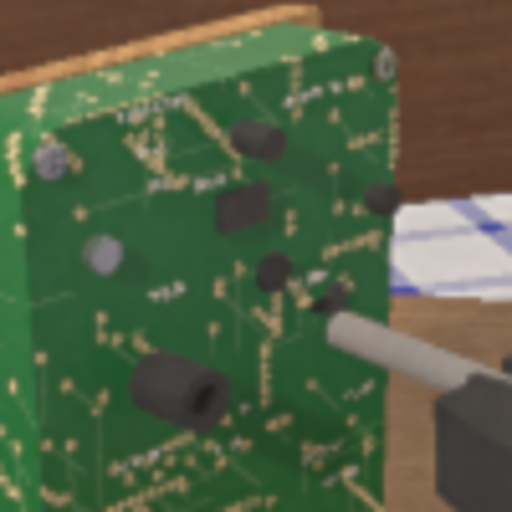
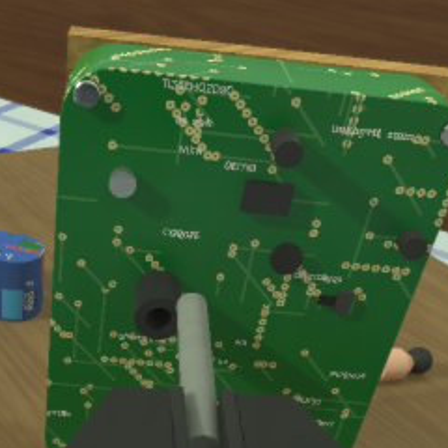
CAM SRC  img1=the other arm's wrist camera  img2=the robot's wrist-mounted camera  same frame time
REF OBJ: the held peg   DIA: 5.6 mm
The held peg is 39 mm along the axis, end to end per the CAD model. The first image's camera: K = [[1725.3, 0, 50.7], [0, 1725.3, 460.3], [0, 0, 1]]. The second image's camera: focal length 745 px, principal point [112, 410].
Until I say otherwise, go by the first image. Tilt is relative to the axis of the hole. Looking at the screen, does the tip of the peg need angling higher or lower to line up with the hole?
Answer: Lower

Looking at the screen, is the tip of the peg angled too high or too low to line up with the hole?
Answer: Too high

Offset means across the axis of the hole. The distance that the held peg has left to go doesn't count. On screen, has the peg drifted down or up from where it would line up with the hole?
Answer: Up

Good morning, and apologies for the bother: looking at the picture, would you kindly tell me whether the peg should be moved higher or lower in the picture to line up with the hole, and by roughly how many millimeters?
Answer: Lower, by 19 mm

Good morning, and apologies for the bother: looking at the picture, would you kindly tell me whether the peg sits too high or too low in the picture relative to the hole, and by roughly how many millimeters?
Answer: Too high, by 19 mm

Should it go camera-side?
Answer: No.
